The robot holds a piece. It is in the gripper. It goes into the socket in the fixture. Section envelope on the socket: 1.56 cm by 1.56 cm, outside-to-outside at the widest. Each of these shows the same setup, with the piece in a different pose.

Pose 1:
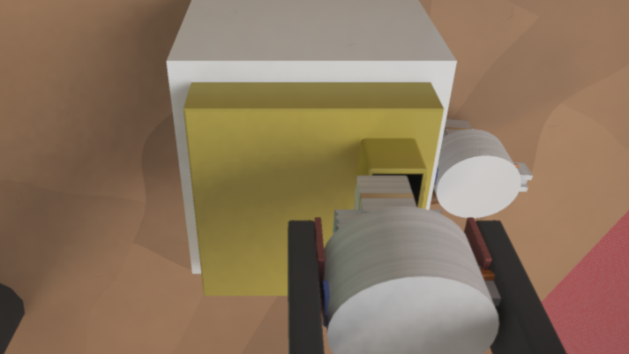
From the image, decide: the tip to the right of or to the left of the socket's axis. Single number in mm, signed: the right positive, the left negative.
-4.8
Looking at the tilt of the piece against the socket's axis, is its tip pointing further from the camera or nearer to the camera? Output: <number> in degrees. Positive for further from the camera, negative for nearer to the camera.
0
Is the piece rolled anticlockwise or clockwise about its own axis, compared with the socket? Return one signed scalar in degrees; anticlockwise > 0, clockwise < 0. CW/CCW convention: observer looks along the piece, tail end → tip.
0
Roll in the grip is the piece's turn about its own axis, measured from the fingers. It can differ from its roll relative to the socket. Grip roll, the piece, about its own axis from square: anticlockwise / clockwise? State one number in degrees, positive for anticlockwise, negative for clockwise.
0
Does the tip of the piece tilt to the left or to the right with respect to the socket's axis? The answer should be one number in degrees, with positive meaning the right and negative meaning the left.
0
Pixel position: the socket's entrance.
(395, 193)
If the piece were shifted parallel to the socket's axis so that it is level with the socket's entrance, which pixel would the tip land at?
(378, 192)

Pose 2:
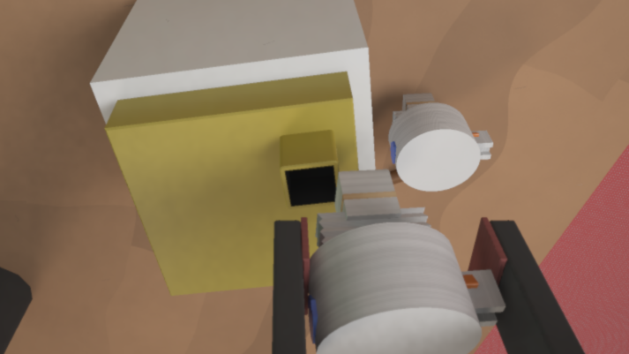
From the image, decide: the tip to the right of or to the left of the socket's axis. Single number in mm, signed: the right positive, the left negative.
15.2
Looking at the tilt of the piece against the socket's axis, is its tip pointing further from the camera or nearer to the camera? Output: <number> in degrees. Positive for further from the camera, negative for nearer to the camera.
-9
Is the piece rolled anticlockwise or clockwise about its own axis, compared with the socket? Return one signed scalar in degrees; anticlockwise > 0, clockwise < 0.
-8
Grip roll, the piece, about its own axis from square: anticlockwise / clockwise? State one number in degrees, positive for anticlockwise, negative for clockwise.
0
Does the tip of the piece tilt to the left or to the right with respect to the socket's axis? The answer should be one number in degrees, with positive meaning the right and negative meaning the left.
-3
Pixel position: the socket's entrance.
(311, 186)
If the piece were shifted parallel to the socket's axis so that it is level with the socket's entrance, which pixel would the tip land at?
(358, 173)

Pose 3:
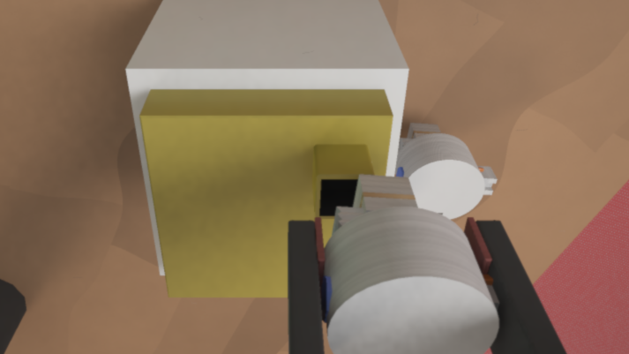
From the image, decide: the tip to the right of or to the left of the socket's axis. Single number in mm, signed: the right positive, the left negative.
11.0
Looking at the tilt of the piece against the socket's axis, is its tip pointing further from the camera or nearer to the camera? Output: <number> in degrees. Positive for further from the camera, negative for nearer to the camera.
0
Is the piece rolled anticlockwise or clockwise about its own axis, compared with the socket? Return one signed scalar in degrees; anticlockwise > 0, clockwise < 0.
-4
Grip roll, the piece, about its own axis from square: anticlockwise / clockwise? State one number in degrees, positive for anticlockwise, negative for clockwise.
-4
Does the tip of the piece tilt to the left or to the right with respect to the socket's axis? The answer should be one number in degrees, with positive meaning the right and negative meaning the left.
0
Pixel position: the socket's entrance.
(344, 198)
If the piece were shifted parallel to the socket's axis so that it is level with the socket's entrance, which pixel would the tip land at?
(377, 187)

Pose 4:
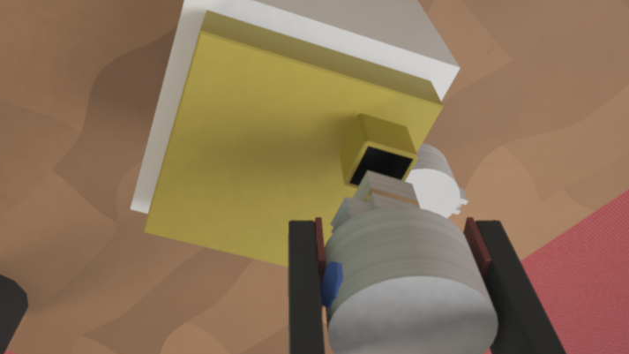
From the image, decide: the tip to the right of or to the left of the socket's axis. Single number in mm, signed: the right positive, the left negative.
-2.2
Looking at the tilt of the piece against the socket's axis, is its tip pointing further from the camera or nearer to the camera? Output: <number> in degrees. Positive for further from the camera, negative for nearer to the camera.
0
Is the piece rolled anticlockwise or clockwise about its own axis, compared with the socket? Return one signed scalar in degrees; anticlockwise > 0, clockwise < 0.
-1
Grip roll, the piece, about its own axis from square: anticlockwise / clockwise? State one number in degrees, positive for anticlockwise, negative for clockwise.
-20
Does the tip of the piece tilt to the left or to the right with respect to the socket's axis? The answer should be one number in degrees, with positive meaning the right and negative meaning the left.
0
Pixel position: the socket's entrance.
(380, 171)
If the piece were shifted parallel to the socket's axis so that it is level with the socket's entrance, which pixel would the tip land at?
(375, 180)

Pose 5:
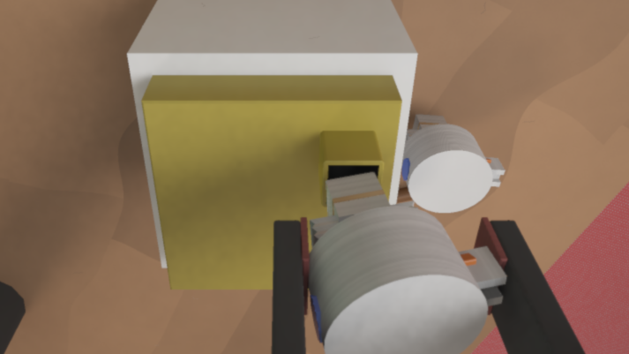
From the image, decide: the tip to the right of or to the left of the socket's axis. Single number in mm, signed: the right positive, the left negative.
-1.1
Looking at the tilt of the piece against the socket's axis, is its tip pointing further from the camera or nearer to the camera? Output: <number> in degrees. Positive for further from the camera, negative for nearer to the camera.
-2
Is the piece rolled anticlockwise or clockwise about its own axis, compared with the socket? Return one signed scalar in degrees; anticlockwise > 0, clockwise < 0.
5
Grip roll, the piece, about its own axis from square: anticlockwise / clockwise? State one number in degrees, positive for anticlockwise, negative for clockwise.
5
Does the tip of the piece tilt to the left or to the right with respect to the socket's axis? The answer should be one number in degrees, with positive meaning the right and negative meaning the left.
-9
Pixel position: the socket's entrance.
(352, 185)
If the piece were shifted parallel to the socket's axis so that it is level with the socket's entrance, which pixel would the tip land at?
(349, 190)
